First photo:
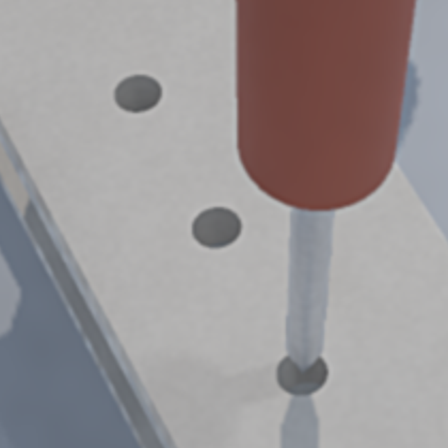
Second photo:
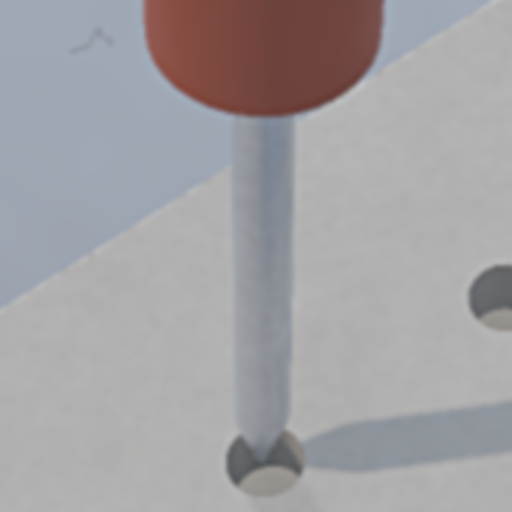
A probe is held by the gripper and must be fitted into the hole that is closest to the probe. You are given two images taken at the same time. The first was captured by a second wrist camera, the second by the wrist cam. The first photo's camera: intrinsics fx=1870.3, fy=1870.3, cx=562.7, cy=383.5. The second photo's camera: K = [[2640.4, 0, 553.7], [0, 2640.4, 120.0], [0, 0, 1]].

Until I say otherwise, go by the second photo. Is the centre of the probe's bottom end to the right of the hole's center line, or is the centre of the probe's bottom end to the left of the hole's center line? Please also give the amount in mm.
0.2 mm left
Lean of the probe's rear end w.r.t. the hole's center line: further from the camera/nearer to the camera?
further
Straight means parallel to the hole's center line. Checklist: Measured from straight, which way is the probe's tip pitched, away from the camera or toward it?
The tip is pitched 6.2° toward the camera.
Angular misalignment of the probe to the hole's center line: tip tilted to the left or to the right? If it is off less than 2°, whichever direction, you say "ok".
left
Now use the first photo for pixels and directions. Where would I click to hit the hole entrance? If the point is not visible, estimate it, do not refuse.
x=302, y=373
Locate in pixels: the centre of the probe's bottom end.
x=302, y=369
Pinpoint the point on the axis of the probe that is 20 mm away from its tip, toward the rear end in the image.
x=311, y=226
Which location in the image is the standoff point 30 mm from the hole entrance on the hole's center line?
x=255, y=100
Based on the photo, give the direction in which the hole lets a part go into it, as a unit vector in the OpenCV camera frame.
[-0.04, 0.49, 0.87]
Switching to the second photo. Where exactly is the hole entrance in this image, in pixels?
x=265, y=461
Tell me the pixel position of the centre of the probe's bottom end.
x=260, y=458
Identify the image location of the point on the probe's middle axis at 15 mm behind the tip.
x=262, y=260
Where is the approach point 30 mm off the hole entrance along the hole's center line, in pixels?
x=208, y=100
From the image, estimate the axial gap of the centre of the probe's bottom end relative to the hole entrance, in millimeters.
0.2
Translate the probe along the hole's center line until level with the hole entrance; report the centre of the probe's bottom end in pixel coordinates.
x=261, y=460
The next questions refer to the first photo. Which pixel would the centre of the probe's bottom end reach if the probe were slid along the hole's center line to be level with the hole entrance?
x=303, y=370
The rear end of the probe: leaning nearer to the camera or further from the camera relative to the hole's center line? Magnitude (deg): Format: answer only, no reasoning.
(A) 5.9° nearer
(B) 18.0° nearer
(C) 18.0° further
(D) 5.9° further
A
